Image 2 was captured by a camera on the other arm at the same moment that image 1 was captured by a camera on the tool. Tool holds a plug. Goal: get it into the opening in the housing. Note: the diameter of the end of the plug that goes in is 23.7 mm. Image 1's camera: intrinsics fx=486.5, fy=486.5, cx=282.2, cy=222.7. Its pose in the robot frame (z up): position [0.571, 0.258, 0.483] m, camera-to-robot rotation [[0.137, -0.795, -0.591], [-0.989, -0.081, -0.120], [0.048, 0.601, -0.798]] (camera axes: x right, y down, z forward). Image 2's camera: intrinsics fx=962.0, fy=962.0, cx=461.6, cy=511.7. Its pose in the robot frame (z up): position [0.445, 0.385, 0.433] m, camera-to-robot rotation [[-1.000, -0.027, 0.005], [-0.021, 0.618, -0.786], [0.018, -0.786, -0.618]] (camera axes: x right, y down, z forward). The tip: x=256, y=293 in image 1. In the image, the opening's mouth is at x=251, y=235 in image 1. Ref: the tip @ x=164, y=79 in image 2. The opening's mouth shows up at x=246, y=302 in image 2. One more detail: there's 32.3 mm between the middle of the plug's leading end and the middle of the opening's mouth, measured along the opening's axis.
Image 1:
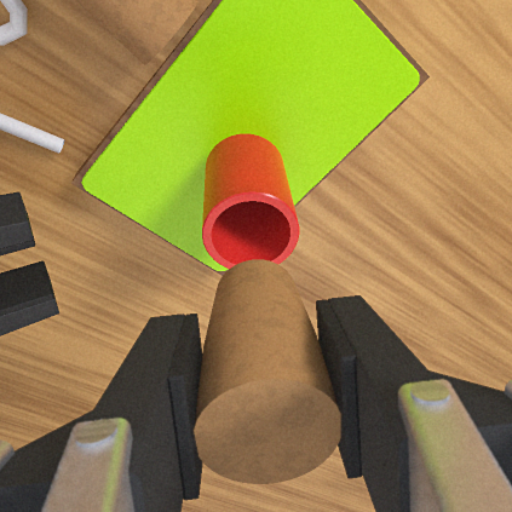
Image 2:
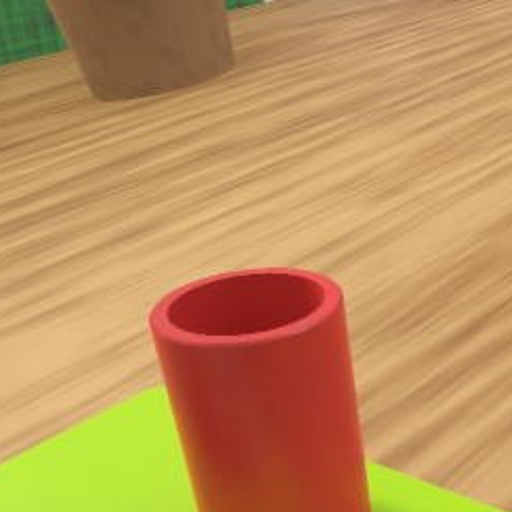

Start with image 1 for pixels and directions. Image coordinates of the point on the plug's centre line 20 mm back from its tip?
x=261, y=349

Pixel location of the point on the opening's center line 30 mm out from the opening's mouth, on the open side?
x=257, y=302

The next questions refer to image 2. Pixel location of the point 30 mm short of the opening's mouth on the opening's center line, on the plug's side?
x=206, y=94

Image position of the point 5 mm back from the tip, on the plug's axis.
x=151, y=39

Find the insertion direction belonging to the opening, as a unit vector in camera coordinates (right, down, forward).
[0.05, 0.82, 0.58]

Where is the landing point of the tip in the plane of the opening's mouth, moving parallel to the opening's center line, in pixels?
x=213, y=306

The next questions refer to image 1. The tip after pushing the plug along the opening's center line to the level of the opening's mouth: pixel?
x=249, y=221

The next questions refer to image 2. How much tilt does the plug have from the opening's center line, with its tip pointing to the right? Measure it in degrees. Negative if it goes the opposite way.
6

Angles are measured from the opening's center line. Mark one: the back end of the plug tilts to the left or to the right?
left

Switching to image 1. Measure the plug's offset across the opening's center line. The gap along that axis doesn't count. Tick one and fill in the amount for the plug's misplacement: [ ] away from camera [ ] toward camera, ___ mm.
Toward camera, 5.0 mm

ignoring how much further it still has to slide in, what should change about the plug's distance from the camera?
make it farther
